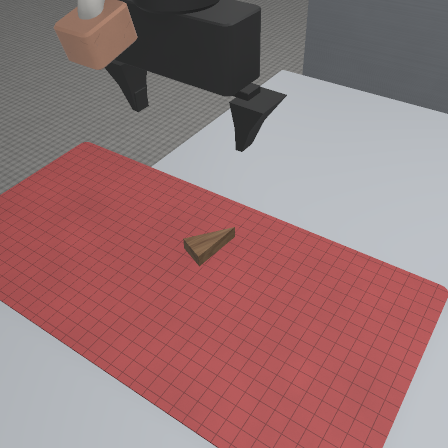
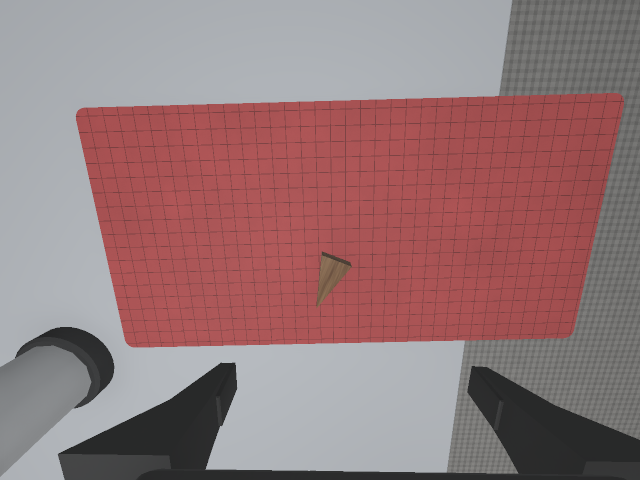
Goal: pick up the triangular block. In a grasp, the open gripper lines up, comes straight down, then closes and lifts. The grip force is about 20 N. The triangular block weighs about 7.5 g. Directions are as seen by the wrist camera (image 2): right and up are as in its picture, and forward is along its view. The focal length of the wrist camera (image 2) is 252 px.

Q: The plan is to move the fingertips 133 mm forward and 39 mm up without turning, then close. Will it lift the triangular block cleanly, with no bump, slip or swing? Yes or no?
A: Yes

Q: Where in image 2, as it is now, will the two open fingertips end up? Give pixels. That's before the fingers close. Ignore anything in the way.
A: [281, 262] and [389, 264]

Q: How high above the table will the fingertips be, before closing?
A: 11 mm
